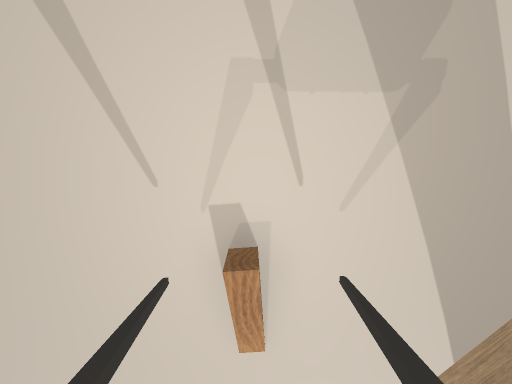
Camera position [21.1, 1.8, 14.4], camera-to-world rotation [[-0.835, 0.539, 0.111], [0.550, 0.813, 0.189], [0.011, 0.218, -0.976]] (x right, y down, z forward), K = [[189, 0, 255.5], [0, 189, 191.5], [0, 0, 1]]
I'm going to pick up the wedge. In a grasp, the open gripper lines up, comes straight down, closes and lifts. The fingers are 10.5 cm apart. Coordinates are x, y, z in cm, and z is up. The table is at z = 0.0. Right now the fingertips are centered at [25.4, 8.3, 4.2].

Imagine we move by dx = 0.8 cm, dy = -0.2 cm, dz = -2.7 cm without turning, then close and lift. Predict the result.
It's held firmly, and lifts cleanly.

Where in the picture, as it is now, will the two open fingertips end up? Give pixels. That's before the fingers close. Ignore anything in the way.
[174, 259] and [313, 258]

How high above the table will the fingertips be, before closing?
1.6 cm
